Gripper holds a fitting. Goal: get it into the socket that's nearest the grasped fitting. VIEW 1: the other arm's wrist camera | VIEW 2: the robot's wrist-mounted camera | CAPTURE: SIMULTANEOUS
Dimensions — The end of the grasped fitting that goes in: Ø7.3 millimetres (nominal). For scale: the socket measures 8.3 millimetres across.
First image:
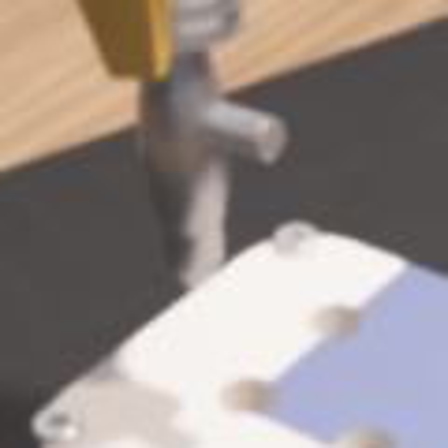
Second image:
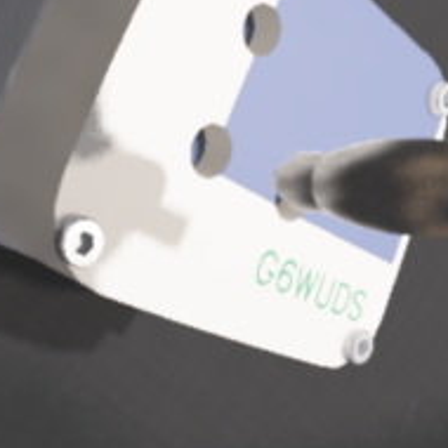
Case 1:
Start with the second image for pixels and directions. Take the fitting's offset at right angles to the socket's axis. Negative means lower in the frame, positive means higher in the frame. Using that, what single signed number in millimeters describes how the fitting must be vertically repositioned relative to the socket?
+2 mm
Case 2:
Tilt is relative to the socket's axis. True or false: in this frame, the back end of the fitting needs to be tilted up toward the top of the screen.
False
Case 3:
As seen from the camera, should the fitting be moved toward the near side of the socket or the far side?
far
